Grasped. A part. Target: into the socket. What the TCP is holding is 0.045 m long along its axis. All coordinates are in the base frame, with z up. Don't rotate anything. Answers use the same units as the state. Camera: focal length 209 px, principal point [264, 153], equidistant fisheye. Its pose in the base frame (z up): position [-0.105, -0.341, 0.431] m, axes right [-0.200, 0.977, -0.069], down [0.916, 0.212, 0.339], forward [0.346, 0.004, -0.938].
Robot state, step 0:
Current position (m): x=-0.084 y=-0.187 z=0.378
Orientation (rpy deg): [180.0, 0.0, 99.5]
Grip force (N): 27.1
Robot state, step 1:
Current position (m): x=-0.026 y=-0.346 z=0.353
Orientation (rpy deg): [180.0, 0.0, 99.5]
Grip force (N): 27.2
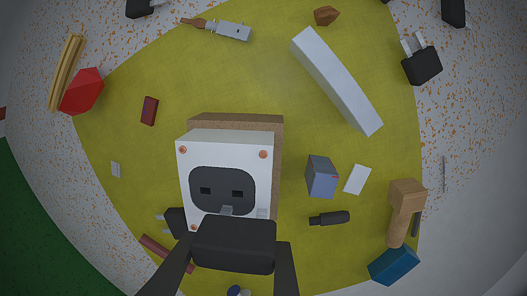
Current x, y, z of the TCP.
x=-0.026 y=-0.346 z=0.353
